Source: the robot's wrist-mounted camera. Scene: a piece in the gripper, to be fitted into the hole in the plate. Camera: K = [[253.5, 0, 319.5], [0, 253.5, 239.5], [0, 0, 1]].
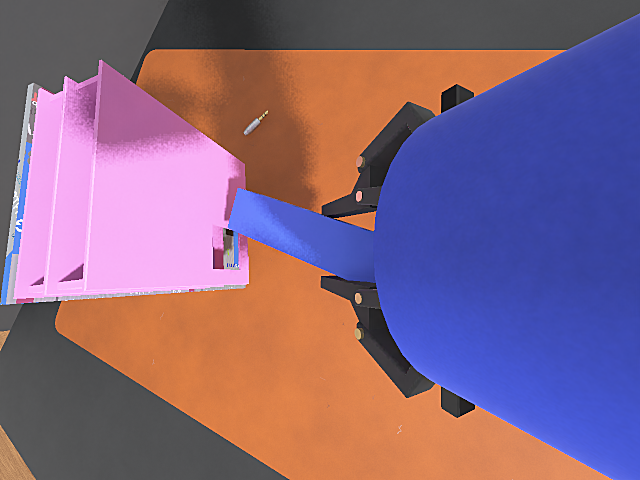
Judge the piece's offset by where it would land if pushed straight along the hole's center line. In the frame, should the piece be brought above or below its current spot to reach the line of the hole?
Below
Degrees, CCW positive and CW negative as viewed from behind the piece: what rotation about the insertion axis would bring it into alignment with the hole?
-8°
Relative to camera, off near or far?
Far
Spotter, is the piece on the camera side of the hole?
No
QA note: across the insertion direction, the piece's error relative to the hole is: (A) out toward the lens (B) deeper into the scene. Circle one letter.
B
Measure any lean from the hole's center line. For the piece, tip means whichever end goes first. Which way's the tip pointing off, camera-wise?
Away from the camera.
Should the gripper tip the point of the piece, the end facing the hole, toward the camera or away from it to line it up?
Toward the camera
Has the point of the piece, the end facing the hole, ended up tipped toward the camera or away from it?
Away from it
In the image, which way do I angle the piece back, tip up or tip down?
Tip down
